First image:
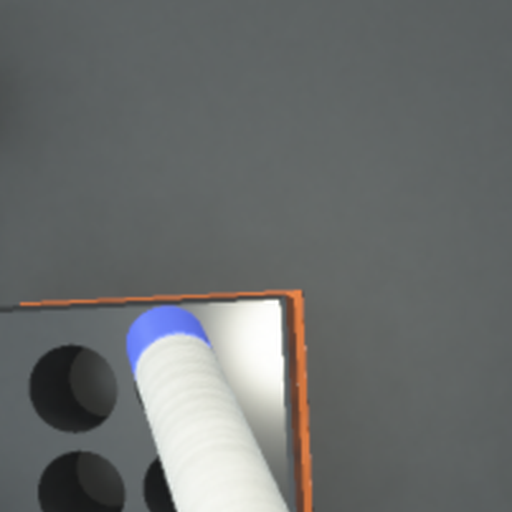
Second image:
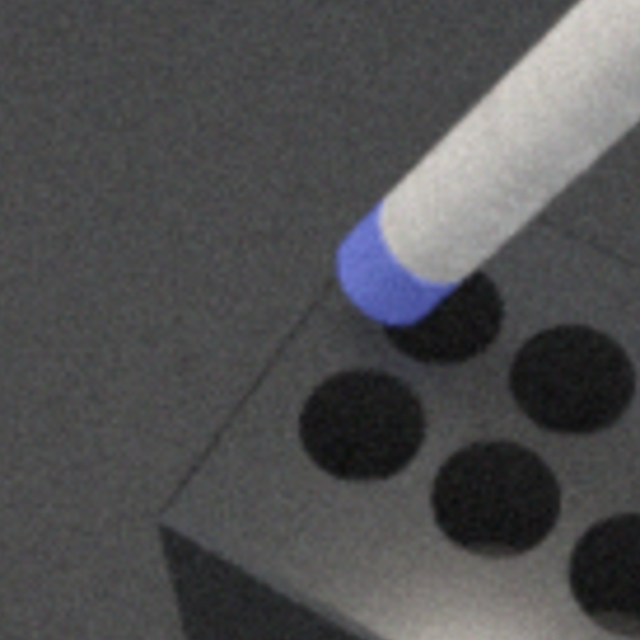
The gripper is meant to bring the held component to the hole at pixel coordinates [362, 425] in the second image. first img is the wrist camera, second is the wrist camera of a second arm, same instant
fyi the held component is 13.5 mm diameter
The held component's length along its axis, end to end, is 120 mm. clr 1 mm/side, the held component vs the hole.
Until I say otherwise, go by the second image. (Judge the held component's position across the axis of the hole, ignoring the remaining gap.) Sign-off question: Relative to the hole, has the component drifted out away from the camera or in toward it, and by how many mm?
Out away from the camera, 19 mm
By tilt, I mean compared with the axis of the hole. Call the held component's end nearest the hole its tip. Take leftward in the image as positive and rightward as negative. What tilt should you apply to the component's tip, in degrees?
-30°
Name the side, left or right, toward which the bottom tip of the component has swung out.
left
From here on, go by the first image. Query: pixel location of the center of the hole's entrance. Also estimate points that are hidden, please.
(73, 389)
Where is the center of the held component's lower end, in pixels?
(165, 340)
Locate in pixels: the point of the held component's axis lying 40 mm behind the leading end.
(213, 463)
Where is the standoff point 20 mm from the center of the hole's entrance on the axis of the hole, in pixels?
(42, 398)
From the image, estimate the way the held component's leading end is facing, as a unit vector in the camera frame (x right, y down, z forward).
[-0.29, -0.53, 0.80]
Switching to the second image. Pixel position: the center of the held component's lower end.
(381, 279)
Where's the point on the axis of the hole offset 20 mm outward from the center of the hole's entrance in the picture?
(358, 343)
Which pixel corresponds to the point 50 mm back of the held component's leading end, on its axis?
(606, 64)
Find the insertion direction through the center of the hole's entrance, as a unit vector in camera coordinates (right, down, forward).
[0.02, 0.53, 0.85]
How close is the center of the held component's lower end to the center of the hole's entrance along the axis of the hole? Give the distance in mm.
3 mm
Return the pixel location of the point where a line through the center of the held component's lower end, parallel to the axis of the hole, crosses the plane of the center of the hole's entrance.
(381, 292)
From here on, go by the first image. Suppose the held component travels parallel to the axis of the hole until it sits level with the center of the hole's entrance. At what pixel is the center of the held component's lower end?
(167, 339)
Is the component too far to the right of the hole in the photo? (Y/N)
Y
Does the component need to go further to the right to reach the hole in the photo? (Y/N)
N
